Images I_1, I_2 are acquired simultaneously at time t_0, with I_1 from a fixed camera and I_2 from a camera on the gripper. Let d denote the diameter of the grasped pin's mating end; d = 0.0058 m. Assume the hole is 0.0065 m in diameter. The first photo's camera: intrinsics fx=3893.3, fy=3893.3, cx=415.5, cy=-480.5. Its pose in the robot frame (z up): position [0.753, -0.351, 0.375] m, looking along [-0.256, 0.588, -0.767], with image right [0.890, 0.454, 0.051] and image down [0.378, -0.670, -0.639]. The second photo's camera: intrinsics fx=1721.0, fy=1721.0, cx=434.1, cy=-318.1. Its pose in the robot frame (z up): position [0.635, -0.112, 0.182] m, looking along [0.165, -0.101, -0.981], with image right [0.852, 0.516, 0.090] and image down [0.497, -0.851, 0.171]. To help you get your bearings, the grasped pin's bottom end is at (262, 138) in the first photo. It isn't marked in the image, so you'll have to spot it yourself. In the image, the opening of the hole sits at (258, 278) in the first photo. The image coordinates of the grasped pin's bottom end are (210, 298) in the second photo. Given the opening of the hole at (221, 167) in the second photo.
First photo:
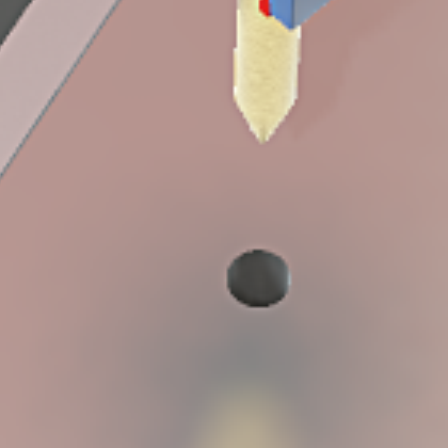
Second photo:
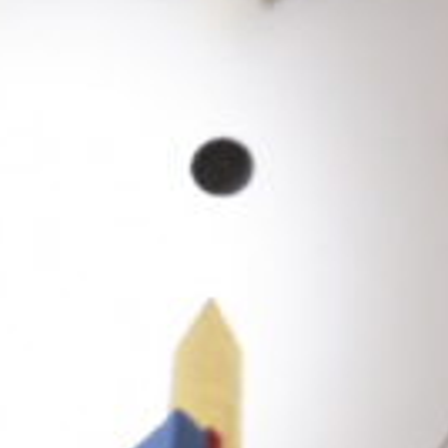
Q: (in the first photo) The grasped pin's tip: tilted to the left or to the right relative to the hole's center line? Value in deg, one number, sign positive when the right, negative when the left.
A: -0.4
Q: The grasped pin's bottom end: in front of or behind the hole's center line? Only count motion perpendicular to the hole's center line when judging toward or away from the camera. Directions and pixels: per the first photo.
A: Behind
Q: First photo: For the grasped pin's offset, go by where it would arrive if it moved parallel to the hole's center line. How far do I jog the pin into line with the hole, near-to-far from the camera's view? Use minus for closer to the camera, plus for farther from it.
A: -0.9 mm
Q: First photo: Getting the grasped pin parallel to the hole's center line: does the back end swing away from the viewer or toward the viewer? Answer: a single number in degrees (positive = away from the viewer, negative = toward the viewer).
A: 1.4
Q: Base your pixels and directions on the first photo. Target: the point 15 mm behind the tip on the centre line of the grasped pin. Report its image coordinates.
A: (267, 58)
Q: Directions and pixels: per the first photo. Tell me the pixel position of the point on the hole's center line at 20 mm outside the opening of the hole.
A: (262, 177)
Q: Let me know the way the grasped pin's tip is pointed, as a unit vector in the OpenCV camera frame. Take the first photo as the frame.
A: [-0.06, 0.62, 0.78]
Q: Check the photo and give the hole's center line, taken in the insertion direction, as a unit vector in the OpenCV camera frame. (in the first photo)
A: [-0.05, 0.64, 0.77]
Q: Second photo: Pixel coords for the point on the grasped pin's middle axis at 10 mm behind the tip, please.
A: (206, 370)
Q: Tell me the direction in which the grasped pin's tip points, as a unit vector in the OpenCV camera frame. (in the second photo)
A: [-0.10, -0.20, 0.98]
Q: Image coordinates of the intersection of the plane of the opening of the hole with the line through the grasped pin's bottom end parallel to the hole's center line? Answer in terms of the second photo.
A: (220, 158)
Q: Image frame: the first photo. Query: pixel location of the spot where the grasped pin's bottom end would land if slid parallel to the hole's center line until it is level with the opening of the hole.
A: (257, 270)
